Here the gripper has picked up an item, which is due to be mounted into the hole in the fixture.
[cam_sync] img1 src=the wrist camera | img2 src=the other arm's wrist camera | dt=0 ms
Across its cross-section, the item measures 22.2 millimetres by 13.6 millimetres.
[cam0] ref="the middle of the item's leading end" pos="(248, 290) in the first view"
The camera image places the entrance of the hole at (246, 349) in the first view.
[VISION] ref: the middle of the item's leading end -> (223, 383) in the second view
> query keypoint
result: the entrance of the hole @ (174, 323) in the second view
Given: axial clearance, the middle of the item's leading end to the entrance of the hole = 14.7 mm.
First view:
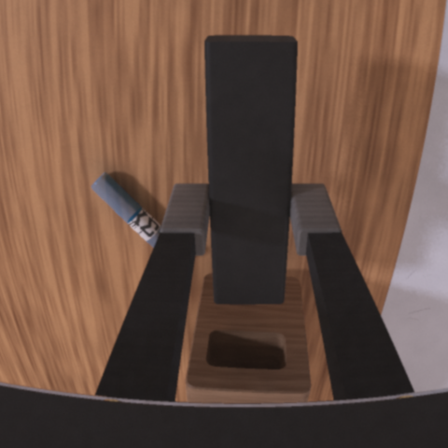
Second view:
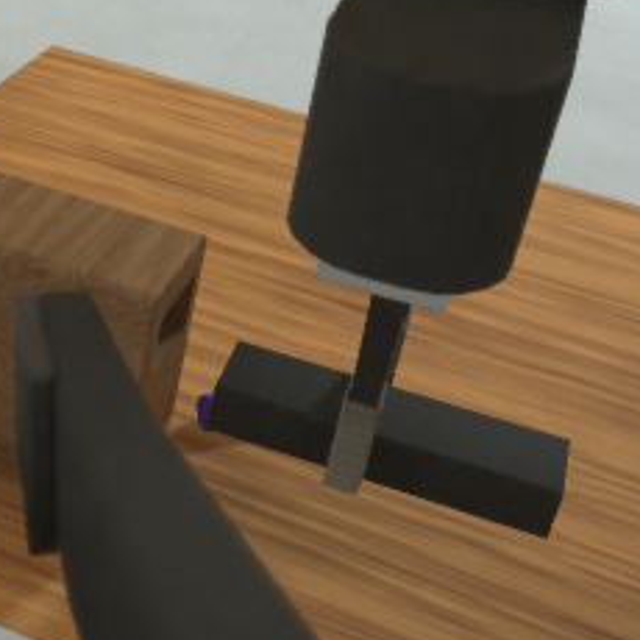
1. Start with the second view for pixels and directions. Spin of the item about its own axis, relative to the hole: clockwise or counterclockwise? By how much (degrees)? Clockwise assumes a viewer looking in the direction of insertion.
2° counterclockwise

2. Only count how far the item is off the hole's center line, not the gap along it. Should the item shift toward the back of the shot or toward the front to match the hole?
Toward the front

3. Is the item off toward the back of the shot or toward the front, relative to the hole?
Toward the back

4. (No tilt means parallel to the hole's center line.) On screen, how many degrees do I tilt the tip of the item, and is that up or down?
2°, up

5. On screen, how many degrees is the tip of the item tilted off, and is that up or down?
2°, down

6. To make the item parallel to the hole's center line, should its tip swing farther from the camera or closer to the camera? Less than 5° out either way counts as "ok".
ok

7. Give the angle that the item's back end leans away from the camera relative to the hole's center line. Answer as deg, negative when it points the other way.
1
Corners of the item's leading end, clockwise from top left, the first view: (215, 277), (281, 277), (284, 304), (213, 304)
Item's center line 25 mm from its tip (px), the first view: (249, 224)
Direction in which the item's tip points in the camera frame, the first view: [0.00, 0.90, 0.44]
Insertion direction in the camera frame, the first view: [-0.03, 0.90, 0.43]
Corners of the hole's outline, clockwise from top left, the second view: (196, 271), (185, 327), (150, 377), (161, 319)
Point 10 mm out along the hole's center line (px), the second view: (213, 336)
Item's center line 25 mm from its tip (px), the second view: (324, 415)
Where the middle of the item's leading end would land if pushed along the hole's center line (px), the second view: (166, 364)
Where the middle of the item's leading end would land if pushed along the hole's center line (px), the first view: (247, 323)

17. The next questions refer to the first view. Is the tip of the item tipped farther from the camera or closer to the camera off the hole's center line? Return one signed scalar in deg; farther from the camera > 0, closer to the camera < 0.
1
